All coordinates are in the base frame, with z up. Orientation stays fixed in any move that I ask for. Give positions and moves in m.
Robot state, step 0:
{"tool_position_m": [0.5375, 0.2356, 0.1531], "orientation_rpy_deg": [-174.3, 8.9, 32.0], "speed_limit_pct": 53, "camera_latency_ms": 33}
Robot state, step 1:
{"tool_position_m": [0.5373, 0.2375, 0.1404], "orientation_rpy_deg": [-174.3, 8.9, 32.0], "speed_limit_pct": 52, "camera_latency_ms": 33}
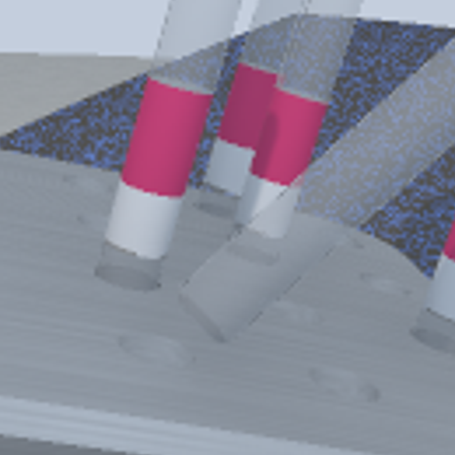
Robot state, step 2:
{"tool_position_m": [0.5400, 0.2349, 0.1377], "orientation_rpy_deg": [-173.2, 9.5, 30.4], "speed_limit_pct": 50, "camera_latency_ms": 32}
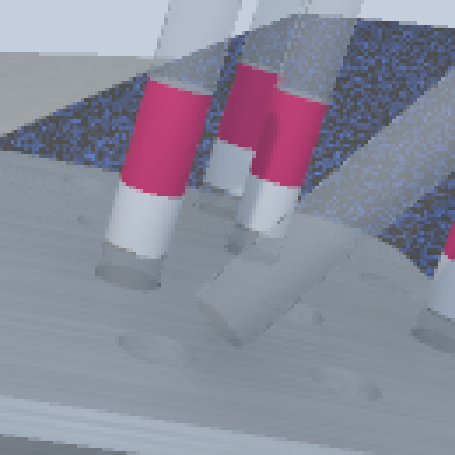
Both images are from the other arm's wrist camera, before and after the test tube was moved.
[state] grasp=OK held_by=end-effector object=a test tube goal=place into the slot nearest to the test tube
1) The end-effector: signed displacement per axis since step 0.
[0.0025, -0.0007, -0.0154]
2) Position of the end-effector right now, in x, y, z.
[0.5400, 0.2349, 0.1377]
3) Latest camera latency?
32 ms
